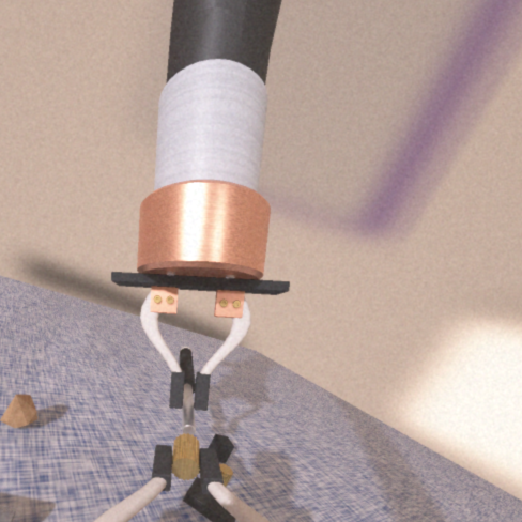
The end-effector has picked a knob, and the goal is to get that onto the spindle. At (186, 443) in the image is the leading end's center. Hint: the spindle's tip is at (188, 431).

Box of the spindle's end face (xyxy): [182, 426, 194, 436]
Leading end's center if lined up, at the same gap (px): (189, 443)
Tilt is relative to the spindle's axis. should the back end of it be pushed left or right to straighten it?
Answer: right
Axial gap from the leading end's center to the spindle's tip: 12.0 mm
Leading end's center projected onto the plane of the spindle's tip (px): (186, 432)
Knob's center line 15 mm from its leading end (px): (185, 463)
